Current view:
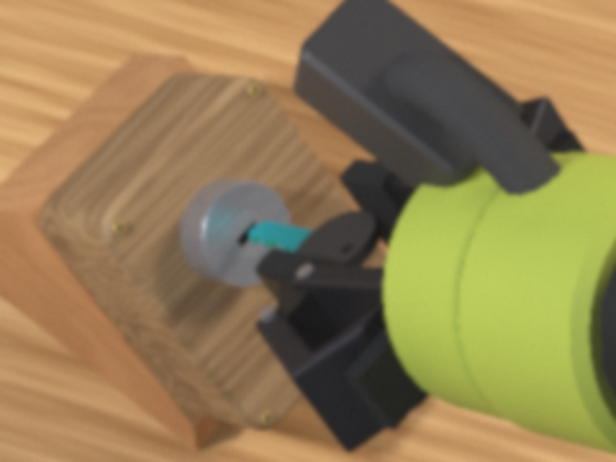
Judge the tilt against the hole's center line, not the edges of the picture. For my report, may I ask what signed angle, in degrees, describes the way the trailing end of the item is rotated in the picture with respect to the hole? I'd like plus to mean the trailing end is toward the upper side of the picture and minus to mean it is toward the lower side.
-1.5°
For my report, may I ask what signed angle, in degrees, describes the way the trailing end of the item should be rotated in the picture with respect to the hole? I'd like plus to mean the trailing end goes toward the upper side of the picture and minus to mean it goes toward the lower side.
+1.5°
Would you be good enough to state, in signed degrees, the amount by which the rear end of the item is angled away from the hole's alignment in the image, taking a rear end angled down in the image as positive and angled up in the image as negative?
+1.5°
